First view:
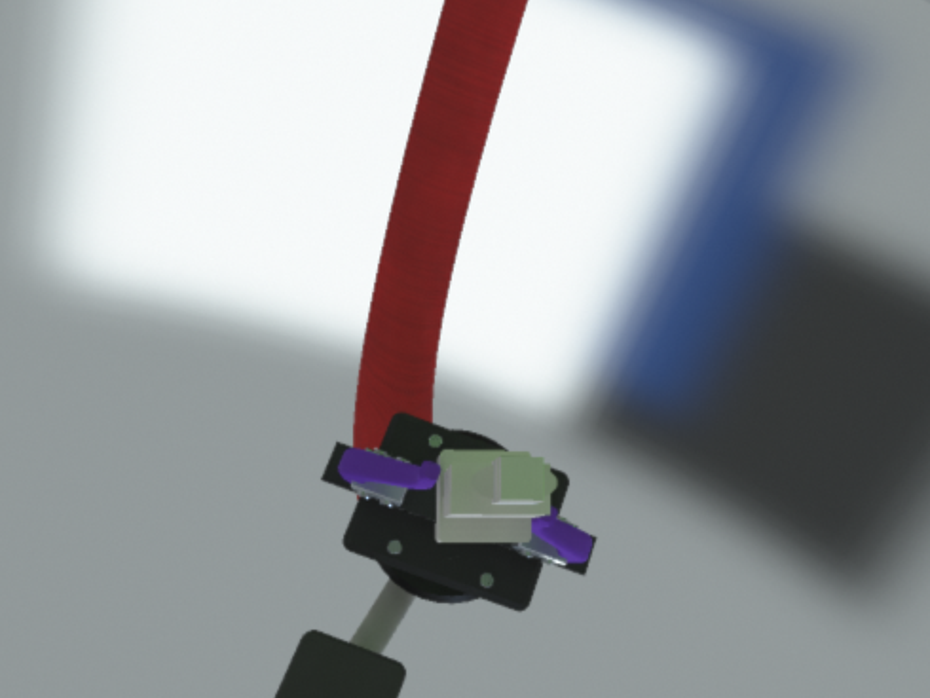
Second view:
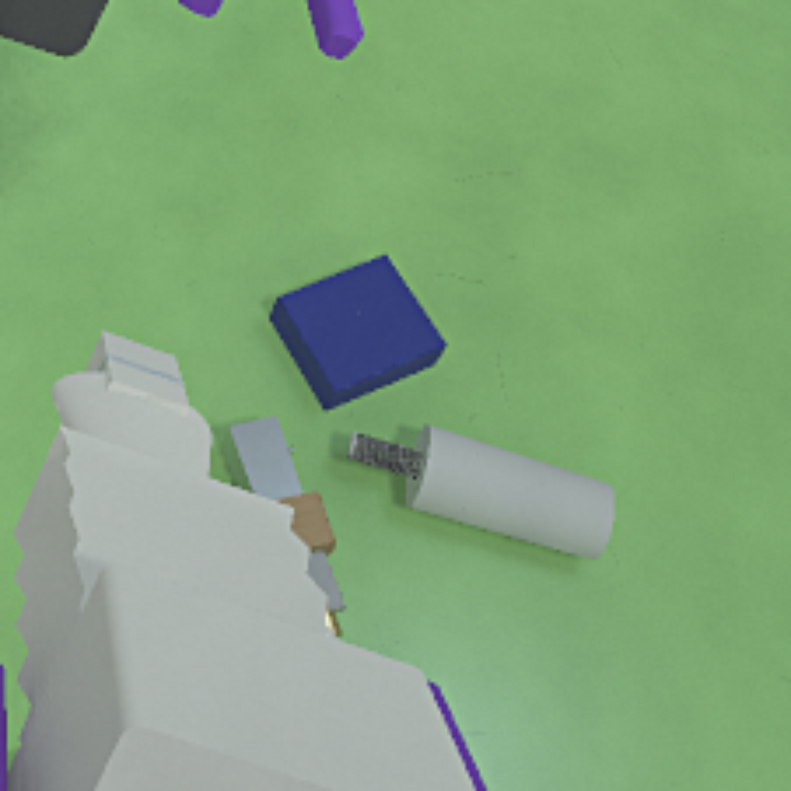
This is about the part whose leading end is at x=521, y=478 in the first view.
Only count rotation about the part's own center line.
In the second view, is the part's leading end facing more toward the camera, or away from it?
Away

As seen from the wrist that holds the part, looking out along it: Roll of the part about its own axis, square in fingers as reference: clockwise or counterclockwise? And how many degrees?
Clockwise, 19°

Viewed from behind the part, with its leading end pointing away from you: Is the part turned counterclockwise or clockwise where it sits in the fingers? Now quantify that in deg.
Clockwise, 19°

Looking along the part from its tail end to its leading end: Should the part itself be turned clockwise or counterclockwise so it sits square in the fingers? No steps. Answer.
Counterclockwise
